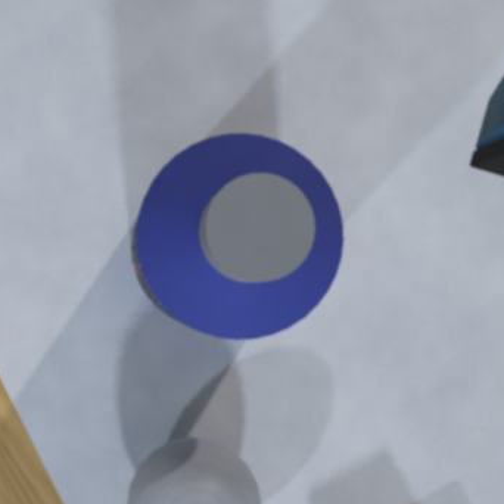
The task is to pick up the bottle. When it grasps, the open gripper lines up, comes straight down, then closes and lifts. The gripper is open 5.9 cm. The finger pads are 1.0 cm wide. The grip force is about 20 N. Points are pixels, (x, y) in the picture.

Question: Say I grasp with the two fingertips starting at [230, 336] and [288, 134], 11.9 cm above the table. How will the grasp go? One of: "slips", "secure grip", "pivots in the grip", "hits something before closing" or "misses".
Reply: secure grip
